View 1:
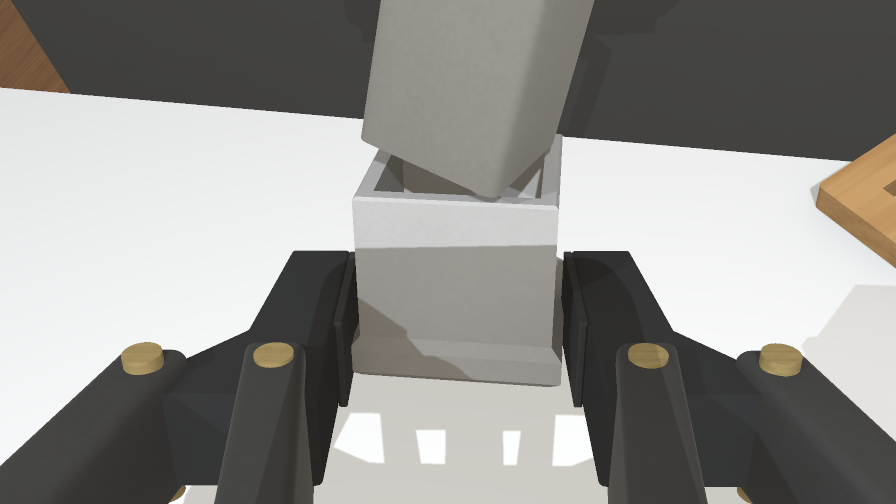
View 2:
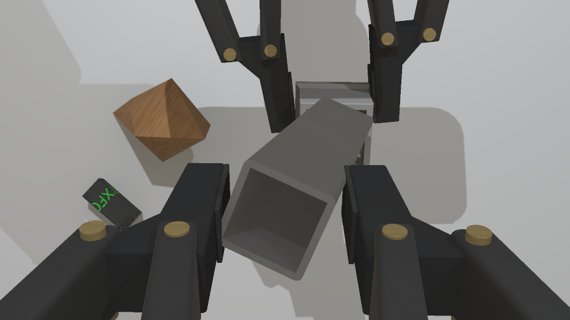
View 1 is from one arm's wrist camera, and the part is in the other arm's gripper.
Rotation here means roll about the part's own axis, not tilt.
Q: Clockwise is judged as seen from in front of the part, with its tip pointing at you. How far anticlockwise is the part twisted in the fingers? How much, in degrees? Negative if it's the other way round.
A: 21.3
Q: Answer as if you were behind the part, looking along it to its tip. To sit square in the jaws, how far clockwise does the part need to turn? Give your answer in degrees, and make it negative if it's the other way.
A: -21.3
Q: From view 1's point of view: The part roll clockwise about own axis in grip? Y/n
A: yes
